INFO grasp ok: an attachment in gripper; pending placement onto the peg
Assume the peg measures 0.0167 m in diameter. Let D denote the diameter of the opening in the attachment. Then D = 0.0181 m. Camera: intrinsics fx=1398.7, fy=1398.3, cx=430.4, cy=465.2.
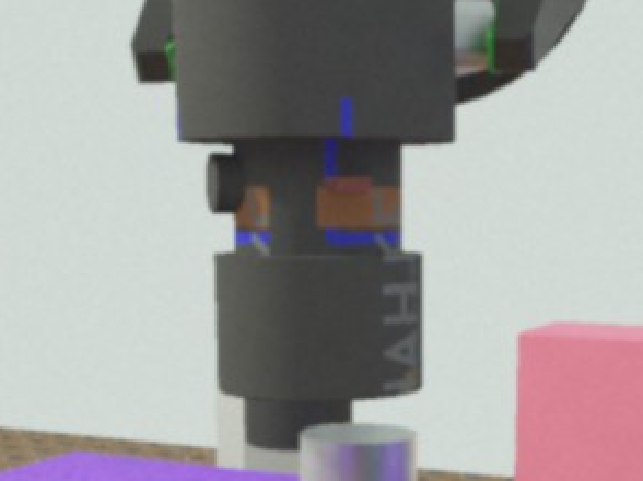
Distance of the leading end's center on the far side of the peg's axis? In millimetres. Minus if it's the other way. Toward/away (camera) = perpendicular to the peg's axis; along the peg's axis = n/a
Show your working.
Leading end at (320, 388), peg at (359, 433)
Gap along the axis ≈ 6.9 mm
Pushed straight on, it lands at (321, 437)
Its miss has a component of 3.8 px nearer to the camera
Scale that way ≈ 1.25 px/mm
Offset = 3.8 / 1.25 = 3.0 mm
=> -3.0
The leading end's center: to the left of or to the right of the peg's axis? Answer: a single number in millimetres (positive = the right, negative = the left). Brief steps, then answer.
Leading end at (320, 388), peg at (359, 433)
Gap along the axis ≈ 6.9 mm
Pushed straight on, it lands at (321, 437)
Its miss has a component of 38.0 px to the left
Scale that way ≈ 7.04 px/mm
Offset = 38.0 / 7.04 = 5.4 mm
=> -5.4
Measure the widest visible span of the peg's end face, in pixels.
116 px
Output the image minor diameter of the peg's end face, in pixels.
21 px
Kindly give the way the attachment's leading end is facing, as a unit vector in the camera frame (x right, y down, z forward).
[0.00, 0.98, 0.18]
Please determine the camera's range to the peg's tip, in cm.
20.1 cm
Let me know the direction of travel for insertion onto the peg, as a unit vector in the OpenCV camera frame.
[-0.01, 0.98, 0.20]
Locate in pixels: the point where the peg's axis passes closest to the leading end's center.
(359, 385)
